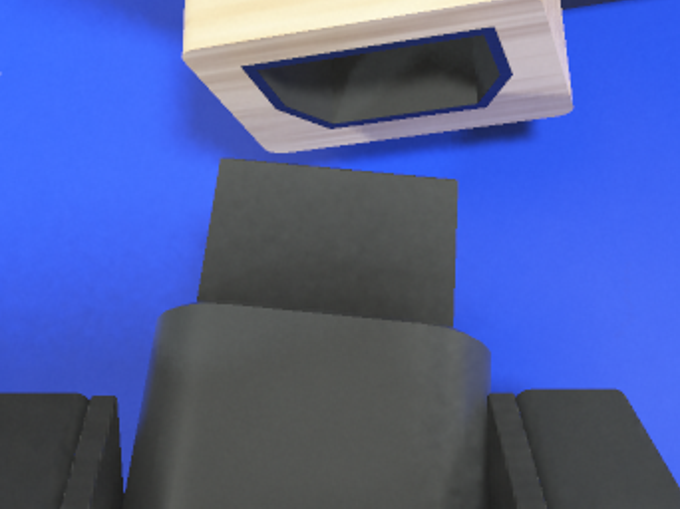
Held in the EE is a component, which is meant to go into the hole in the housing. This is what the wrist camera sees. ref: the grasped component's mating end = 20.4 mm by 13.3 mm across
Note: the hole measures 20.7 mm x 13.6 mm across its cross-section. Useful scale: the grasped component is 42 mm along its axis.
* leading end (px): [336, 203]
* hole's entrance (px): [386, 84]
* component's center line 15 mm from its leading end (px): [320, 364]
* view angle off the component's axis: 62°
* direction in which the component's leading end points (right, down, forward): [0.10, -0.82, 0.56]
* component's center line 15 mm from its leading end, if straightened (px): [340, 371]
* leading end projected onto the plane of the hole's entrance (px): [334, 93]
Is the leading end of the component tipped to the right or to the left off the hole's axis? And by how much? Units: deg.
6° right
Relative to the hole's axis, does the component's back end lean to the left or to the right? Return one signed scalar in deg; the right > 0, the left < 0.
-6
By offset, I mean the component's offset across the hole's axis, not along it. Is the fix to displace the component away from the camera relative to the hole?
No
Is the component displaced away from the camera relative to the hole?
Yes
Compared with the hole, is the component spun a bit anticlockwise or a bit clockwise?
clockwise
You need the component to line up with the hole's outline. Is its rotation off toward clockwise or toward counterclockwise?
It's off toward clockwise.
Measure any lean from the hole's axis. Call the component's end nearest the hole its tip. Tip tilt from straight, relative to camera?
8° away from the camera.
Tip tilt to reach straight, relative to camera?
8° toward the camera.
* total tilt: 10°
